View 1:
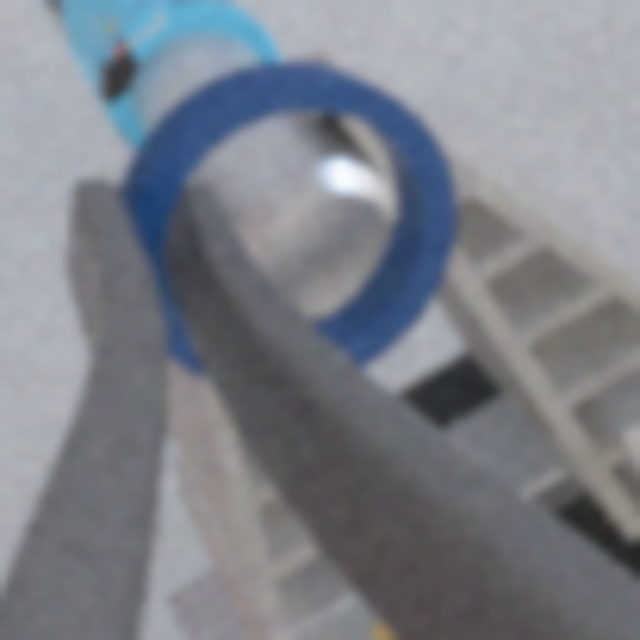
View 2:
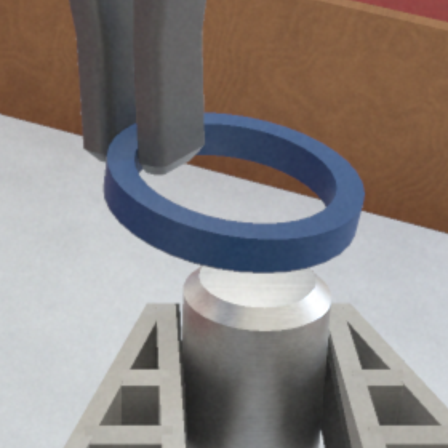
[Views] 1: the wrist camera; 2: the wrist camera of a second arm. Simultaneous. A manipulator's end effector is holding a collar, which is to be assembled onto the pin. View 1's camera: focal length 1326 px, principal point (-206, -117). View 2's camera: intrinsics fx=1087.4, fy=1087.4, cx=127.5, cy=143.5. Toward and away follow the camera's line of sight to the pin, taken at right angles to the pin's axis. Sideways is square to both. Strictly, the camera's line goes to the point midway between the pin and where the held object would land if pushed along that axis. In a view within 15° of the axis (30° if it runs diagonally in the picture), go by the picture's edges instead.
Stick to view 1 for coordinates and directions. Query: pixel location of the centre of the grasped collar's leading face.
(271, 216)
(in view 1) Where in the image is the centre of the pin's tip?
(328, 251)
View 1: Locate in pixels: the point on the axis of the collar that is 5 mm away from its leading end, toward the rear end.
(295, 239)
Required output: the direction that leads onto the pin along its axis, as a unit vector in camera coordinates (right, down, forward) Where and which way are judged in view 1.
[0.01, -0.20, 0.98]
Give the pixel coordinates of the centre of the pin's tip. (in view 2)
(257, 277)
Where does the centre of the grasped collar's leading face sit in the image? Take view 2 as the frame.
(229, 202)
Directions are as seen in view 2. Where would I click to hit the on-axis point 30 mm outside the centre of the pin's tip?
(269, 48)
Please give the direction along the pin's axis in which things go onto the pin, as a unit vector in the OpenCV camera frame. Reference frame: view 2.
[0.00, 0.92, 0.38]
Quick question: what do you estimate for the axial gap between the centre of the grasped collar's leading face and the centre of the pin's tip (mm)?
5.5
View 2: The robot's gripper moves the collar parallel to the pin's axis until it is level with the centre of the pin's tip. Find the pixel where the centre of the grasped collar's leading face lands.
(227, 239)
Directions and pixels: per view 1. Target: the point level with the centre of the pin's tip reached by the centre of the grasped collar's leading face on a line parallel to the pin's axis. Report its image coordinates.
(253, 193)
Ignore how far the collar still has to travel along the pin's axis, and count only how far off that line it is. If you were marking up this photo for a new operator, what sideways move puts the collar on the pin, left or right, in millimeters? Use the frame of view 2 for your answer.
Right, 4.0 mm
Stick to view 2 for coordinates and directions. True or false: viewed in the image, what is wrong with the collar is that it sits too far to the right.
False
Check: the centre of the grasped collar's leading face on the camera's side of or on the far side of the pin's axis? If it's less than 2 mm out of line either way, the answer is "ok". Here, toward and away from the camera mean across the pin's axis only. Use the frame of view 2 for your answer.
far side
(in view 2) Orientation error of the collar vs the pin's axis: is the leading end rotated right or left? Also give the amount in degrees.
7° left
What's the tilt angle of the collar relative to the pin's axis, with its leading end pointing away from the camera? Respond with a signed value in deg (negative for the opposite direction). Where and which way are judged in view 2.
+4
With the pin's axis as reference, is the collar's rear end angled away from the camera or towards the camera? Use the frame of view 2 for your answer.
towards
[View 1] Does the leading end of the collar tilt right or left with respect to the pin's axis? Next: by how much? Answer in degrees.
6° left
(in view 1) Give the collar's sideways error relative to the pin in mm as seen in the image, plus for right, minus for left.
-2.4 mm
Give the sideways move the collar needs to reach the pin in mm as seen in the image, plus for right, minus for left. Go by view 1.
+2.4 mm
